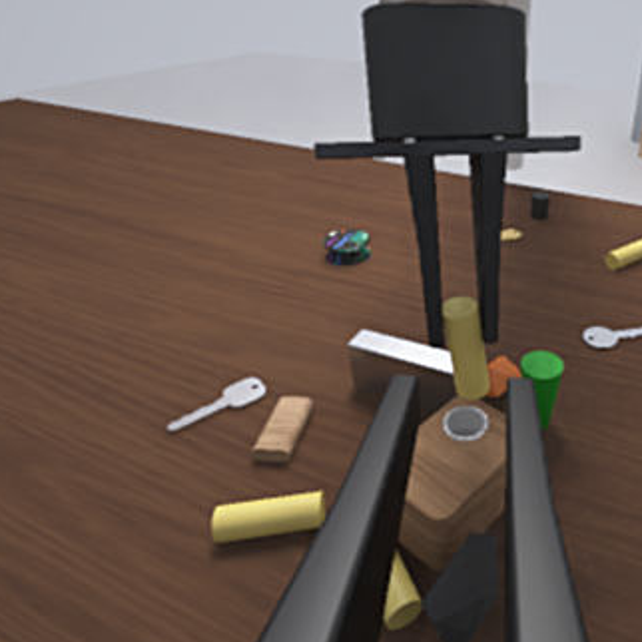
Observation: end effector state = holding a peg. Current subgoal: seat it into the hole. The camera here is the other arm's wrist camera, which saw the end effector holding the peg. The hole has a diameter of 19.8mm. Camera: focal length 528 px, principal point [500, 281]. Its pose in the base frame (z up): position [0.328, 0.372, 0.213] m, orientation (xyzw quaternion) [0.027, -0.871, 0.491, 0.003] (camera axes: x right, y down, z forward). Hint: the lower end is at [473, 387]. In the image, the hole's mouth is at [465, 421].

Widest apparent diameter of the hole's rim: 40 px
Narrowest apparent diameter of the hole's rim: 29 px
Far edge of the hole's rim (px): [465, 407]
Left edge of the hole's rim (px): [445, 422]
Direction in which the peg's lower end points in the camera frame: [0.10, 0.84, 0.54]
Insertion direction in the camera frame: [-0.03, 0.85, 0.52]
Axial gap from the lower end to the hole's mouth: 25.5 mm
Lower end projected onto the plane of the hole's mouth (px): [473, 426]
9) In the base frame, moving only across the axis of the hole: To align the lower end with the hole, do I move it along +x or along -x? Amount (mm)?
4.0 mm +x
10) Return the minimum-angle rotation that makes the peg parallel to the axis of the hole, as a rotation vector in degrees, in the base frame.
[2, -8, 0]
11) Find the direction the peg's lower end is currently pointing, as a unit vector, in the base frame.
[-0.13, -0.03, -0.99]
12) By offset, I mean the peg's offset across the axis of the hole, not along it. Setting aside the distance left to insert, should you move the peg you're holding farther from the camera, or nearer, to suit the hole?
Farther
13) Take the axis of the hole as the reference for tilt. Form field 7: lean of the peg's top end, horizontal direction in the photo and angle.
Left, 8°
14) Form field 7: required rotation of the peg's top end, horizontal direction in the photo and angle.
Right, 8°
